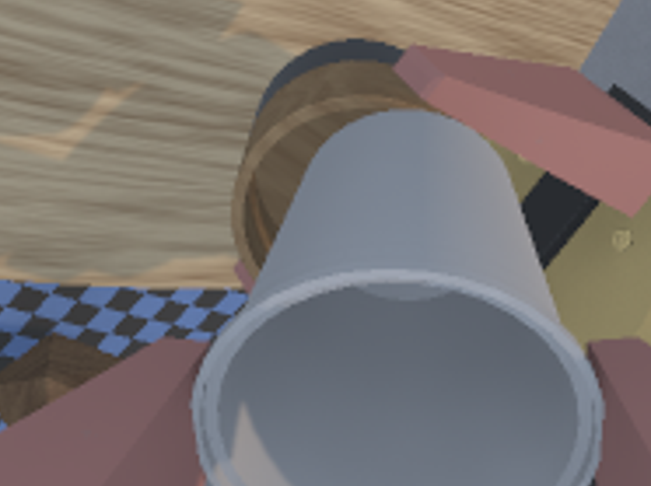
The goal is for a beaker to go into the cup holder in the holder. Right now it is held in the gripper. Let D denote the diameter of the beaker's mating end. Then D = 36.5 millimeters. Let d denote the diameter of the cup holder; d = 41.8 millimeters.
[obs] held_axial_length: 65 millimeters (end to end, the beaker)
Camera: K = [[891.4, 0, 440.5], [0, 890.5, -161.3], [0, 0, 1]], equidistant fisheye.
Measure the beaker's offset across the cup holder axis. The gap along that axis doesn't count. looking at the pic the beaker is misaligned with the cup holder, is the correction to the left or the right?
to the left
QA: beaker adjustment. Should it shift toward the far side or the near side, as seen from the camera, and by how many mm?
Far side, 2 mm
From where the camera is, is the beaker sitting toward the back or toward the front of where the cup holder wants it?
front
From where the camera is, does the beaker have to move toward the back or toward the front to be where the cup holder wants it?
back
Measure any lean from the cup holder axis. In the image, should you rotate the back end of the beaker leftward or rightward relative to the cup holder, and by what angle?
Rightward, 6°
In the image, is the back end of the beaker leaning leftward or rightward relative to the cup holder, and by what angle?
Leftward, 6°
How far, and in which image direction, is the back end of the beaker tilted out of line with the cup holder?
6° to the left
